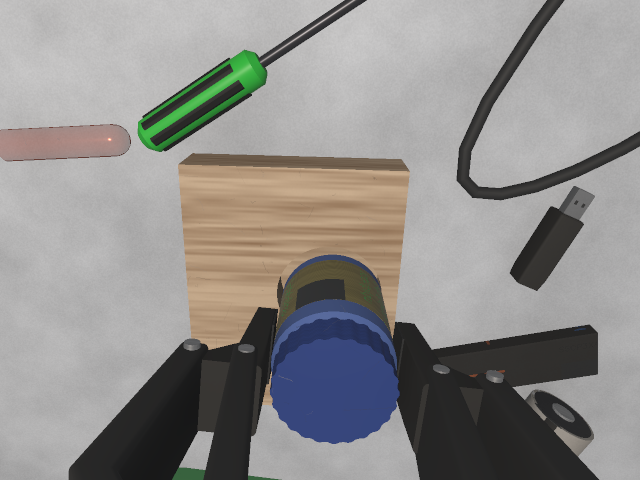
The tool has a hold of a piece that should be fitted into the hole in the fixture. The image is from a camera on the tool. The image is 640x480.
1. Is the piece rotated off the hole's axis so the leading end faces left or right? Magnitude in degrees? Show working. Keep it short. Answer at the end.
Leading end at (332, 298)
50 mm back along its center line: (333, 366)
If it were straight, that would be at (333, 366)
The difference has a component of 0.3 px right
At about 2.94 px/mm, that's 0.3 / 2.94 = 0.1 mm
Its rear end leans asin(0.1 / 50) = 0° that way
So: 0°
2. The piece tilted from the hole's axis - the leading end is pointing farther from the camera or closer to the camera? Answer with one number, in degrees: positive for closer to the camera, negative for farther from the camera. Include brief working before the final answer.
If it were straight, the piece would be seen about 28° from end-on
It's seen about 28° from end-on
Its rear end leans 28 - 28 = 0°
So: 0
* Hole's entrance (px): (329, 295)
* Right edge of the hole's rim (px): (381, 294)
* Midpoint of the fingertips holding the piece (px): (333, 342)
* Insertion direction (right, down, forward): [0.03, -0.37, 0.93]
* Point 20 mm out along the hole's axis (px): (329, 318)
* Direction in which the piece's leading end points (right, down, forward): [0.03, -0.37, 0.93]
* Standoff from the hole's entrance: 2.7 mm
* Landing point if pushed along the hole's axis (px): (332, 295)
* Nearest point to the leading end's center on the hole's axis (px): (329, 298)
